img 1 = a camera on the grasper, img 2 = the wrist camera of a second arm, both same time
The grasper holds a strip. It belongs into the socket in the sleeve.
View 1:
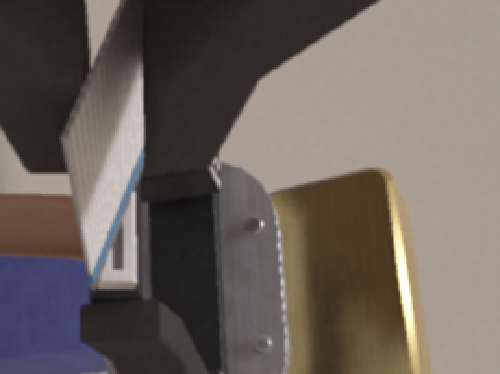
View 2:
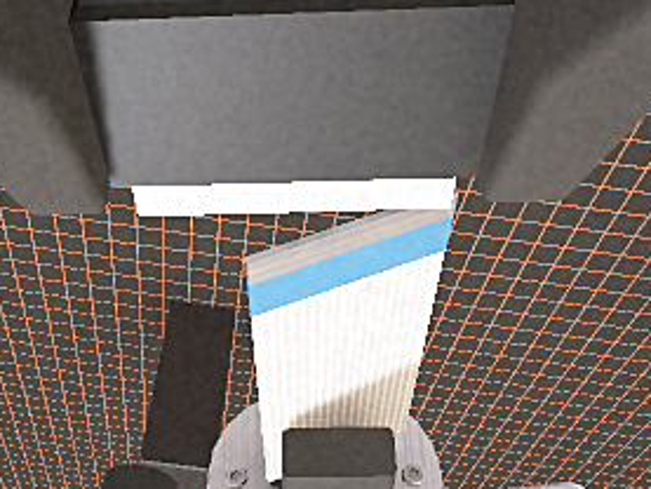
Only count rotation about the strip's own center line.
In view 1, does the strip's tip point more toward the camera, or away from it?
Away

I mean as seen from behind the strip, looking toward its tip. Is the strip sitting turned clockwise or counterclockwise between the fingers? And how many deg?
21° clockwise

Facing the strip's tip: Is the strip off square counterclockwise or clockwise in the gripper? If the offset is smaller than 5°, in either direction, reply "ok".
Counterclockwise

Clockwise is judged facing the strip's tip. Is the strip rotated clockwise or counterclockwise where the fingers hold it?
Counterclockwise

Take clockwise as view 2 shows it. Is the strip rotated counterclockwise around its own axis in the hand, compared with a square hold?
Yes
